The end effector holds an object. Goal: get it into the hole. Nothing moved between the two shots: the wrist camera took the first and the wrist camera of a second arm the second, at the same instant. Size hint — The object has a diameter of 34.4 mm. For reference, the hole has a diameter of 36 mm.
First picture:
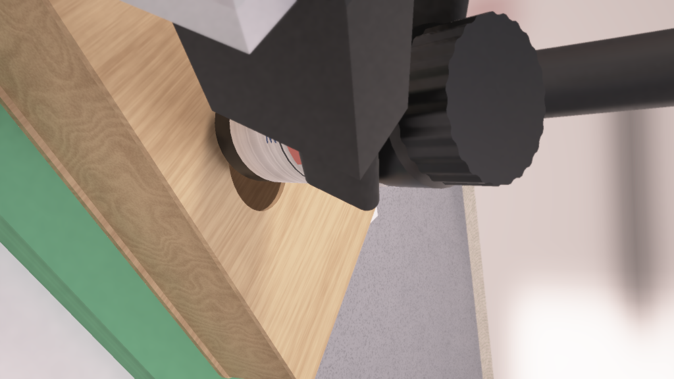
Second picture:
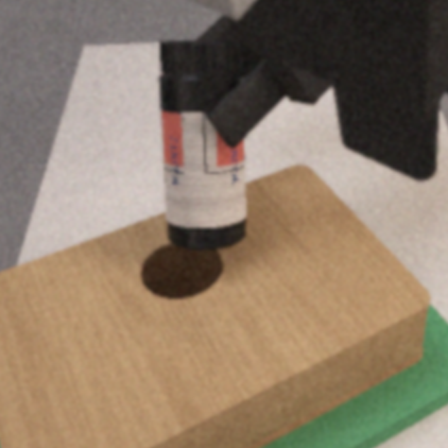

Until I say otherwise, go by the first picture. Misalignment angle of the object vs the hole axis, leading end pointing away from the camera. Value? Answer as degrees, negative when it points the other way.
25.5
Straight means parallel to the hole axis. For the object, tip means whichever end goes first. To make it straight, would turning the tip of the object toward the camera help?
Yes
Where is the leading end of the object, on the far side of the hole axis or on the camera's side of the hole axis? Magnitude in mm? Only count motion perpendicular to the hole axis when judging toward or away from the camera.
10.1 mm to the camera's side
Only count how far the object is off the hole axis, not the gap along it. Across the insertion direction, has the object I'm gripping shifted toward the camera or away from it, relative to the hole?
It has shifted toward the camera.
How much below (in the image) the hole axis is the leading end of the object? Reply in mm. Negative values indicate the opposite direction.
-10.2
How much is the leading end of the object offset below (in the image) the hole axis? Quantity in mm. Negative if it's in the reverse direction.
-10.2
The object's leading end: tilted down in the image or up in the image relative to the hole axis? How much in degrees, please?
0.7° up
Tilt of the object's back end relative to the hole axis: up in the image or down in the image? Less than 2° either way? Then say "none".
none
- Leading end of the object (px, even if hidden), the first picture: (262, 126)
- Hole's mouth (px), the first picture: (260, 158)
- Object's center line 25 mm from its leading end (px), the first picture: (309, 121)
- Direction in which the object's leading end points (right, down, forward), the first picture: [-0.64, -0.03, 0.77]
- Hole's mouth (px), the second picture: (182, 268)
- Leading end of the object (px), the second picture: (207, 239)
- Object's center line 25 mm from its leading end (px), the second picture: (205, 184)
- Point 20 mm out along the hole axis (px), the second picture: (175, 235)
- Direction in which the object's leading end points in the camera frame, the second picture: [-0.02, 0.96, 0.26]
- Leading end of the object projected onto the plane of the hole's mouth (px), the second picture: (209, 252)
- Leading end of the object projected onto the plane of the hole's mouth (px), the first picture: (239, 128)
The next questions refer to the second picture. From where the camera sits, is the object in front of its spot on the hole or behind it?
behind
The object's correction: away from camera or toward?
Toward the camera.
